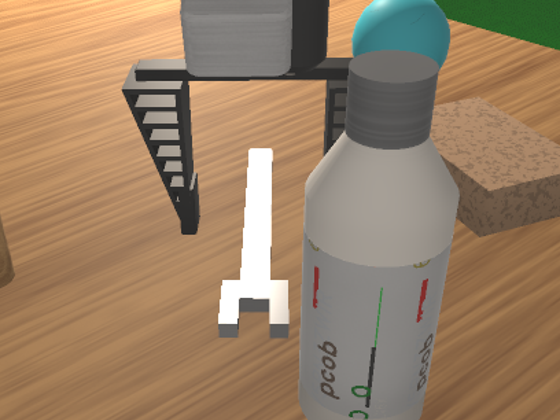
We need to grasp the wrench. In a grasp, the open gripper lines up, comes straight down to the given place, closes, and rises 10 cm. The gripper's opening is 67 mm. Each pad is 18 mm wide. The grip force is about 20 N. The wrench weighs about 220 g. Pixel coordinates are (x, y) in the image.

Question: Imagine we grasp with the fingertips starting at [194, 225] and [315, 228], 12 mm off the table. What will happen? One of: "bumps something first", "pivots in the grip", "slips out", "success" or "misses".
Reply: misses
